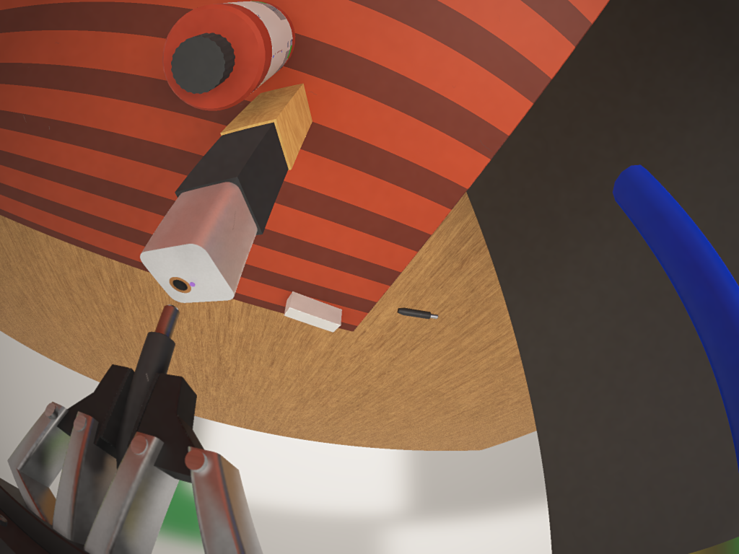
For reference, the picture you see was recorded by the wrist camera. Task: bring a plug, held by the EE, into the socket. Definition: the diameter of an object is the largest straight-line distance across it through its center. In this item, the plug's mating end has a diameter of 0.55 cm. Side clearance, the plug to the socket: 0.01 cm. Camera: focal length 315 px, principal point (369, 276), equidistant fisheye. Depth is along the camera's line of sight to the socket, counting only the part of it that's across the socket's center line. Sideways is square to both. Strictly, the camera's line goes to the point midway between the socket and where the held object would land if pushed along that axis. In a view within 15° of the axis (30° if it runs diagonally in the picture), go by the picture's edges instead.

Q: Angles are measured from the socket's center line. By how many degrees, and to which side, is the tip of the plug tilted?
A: 2° to the left
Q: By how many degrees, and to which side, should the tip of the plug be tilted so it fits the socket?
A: 2° to the right
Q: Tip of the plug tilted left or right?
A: Left
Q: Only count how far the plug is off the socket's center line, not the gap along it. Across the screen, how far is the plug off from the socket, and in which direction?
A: 0.8 mm to the right
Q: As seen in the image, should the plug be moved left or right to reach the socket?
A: Left
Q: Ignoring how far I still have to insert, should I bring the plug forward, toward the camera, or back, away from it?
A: I should bring it back.
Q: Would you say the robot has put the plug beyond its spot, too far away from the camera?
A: No
